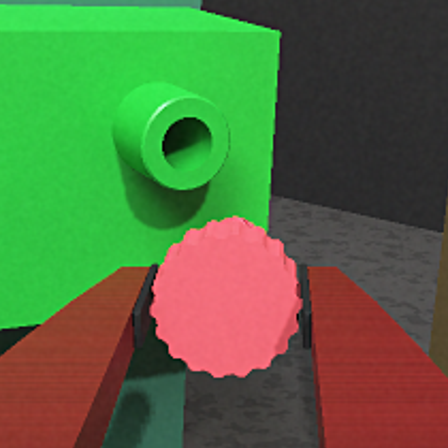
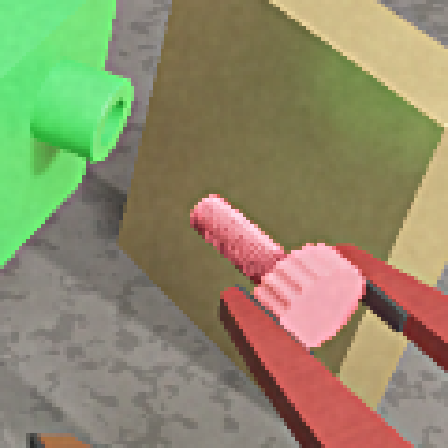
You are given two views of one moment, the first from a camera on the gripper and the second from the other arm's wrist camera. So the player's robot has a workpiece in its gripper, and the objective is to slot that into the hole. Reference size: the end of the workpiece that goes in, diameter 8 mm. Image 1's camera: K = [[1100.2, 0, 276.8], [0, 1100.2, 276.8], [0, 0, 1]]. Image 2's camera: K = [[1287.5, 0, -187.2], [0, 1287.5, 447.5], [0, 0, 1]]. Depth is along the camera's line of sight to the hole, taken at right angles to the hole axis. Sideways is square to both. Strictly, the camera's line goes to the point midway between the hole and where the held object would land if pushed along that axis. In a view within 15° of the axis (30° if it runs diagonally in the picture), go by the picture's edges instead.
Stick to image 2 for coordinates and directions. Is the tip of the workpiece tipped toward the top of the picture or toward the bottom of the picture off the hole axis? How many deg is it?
up, 15°
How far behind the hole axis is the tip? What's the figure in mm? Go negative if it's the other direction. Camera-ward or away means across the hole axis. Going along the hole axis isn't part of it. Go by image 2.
4.3
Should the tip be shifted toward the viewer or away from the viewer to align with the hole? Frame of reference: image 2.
toward
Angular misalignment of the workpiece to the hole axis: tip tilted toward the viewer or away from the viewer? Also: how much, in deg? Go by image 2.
away, 26°
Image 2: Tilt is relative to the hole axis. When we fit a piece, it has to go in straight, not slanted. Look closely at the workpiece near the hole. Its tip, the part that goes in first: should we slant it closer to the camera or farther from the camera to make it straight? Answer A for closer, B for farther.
A
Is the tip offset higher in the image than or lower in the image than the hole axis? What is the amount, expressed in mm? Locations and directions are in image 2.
lower, 9.4 mm
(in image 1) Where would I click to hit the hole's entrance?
(187, 144)
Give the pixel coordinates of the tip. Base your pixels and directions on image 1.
(235, 240)
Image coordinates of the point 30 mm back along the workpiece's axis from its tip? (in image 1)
(227, 299)
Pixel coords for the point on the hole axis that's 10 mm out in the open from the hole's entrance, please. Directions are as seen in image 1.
(213, 157)
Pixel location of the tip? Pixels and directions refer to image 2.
(206, 211)
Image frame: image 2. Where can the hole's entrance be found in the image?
(112, 122)
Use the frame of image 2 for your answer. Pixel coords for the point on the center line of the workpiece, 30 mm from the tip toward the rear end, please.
(307, 301)
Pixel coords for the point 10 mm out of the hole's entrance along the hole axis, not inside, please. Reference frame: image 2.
(159, 139)
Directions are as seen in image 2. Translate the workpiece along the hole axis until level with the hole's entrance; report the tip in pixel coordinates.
(99, 169)
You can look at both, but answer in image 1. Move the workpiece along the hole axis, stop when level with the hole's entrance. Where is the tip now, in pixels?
(174, 202)
